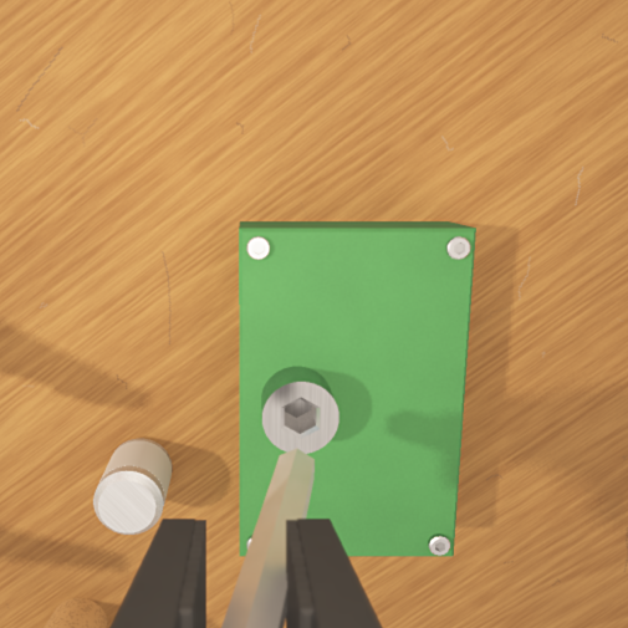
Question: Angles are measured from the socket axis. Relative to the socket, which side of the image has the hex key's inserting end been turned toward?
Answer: Right
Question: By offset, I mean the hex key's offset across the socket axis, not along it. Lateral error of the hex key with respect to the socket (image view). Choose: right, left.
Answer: Left
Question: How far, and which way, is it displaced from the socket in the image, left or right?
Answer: 3.2 mm left
